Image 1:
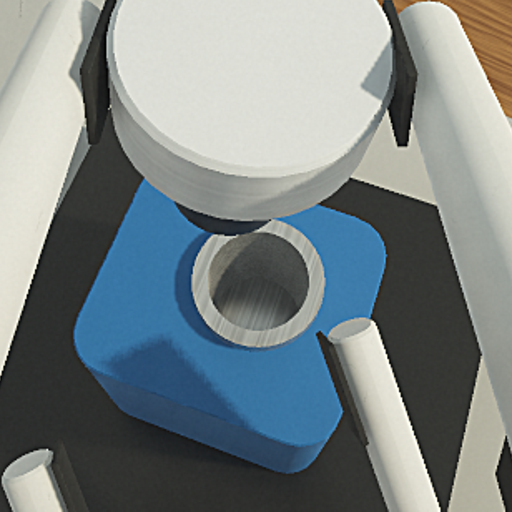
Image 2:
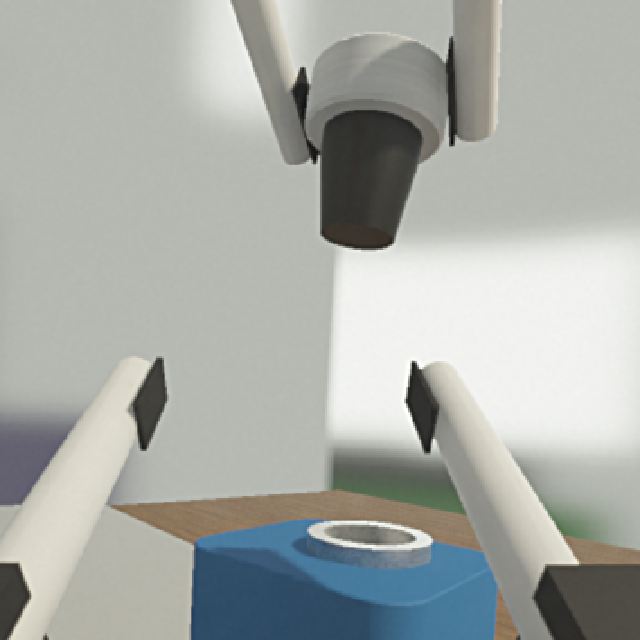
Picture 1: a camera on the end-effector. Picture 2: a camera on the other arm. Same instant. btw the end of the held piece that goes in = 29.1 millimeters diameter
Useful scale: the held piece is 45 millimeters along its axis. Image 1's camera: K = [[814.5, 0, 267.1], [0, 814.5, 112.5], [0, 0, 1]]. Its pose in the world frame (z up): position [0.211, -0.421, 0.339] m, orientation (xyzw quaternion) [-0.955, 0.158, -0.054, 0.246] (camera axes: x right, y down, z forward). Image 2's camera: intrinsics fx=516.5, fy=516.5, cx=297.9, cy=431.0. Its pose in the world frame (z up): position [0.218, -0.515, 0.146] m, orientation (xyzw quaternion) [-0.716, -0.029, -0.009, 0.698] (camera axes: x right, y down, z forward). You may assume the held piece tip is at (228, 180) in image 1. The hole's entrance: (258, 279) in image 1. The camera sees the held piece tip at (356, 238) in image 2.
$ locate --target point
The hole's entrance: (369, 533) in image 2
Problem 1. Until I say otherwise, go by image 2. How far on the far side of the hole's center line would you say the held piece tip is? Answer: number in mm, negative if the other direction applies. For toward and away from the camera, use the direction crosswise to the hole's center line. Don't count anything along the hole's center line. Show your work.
Image 2: tip at (356, 238), hole at (369, 533)
Image 1: tip at (228, 180), hole at (258, 279)
Let g be the gap along the axis, d the offset away from image 2's camera, and s the offset to the right in image 2
s ≈ -8.8 mm
In image 2 it looks 85.6 mm out along the axis: 0.98 g + 0.21 d + 0.01 s = 85.6
In image 1 it looks 17.9 mm out along the axis: 0.3 g + 0.92 d + 0.27 s = 17.9
Solving: g = 88.9 mm, d = -7.0 mm
=> -7.0
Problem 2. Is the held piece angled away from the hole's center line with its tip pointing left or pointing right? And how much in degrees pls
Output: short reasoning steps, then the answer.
Tip at (356, 238)
30 mm back along its center line: (372, 135)
If it were straight, that would be at (362, 135)
The difference has a component of 10.1 px right
At about 3.42 px/mm, that's 10.1 / 3.42 = 3.0 mm
Its tail end leans asin(3.0 / 30) = 6° that way, so its tip points left
=> 6 degrees left
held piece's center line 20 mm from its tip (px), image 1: (238, 128)
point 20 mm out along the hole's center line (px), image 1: (259, 256)
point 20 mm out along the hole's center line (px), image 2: (373, 470)
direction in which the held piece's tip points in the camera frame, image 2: [-0.15, 0.99, 0.05]
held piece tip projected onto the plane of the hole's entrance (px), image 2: (340, 536)
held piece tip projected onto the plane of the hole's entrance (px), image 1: (233, 310)
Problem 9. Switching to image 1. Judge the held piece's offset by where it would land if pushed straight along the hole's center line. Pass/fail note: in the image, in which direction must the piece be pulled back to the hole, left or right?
Right
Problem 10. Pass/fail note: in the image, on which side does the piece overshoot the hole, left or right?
Left
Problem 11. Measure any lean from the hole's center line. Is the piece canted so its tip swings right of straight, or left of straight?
Left
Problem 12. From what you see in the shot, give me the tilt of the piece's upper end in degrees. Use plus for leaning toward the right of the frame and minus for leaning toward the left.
6°
